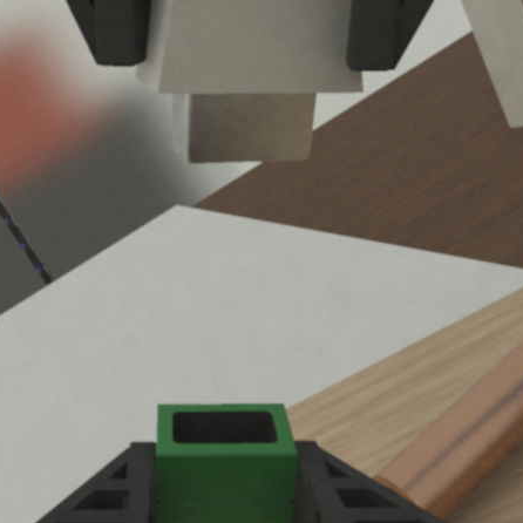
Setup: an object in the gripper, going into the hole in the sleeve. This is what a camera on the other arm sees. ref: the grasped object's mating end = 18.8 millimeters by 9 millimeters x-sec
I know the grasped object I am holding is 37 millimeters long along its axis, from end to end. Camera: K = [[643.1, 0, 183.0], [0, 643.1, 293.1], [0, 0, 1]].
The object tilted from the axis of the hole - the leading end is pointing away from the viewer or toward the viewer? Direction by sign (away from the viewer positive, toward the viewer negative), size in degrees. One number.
0

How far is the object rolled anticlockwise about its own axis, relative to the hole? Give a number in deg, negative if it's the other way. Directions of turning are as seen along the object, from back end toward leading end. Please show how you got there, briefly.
Across its leading end, its midline runs from (180, 156) to (296, 153)
Matched to the hole, that would run from (178, 153) to (299, 156)
So it's rolled about 13° anticlockwise
So: 13

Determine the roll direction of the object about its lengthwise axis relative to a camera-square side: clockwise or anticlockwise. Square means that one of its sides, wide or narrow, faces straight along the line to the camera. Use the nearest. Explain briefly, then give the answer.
Across its leading end, its midline runs from (180, 156) to (296, 153)
Square to the camera, that would run from (179, 151) to (300, 158)
So it's rolled about 19° anticlockwise
So: anticlockwise

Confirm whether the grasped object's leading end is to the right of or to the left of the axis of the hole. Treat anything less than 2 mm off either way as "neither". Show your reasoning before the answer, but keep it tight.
Leading end at (239, 155), hole at (223, 426)
Gap along the axis ≈ 54.7 mm
Pushed straight in, it lands at (225, 452)
Its miss has a component of 3.2 px to the right
Scale that way ≈ 5.32 px/mm
Offset = 3.2 / 5.32 = 0.6 mm
So: neither

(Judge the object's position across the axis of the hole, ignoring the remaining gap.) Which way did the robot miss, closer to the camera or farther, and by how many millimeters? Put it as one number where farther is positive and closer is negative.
-7.8 mm

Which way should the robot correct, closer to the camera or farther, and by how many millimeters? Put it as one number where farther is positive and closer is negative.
+7.8 mm
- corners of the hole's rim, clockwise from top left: (172, 411), (271, 411), (279, 443), (172, 443)
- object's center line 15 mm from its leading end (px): (246, 45)
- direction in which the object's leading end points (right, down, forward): [-0.03, 0.91, 0.42]
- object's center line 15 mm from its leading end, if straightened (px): (244, 45)
